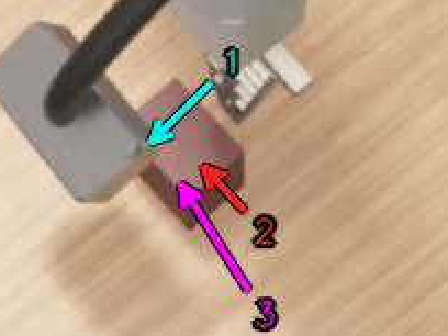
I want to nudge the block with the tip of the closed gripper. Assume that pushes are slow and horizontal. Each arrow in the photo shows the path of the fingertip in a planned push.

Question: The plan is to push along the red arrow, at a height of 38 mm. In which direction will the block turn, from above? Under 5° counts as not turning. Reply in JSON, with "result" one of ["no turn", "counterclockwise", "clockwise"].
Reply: {"result": "no turn"}
